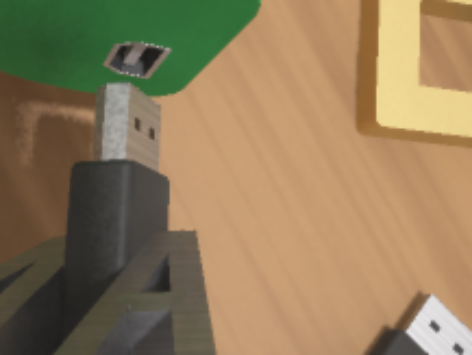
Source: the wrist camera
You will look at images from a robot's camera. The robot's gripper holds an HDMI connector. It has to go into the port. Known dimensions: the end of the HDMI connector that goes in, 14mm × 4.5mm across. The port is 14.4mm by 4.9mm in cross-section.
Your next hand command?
Swing the HDMI connector's tail end 8° to the left, pivoting on its tip. Turn it 25° clockwise, as seen from its tail end. Then guide it straight in.
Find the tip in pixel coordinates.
(128, 94)
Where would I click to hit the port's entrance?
(134, 59)
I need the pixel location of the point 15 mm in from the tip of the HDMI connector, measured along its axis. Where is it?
(120, 223)
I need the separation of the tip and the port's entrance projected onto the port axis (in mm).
4.4 mm
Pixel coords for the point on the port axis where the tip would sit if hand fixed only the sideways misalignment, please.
(127, 94)
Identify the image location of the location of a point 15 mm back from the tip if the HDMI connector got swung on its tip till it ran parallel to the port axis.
(101, 221)
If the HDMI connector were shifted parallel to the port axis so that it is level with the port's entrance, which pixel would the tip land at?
(135, 59)
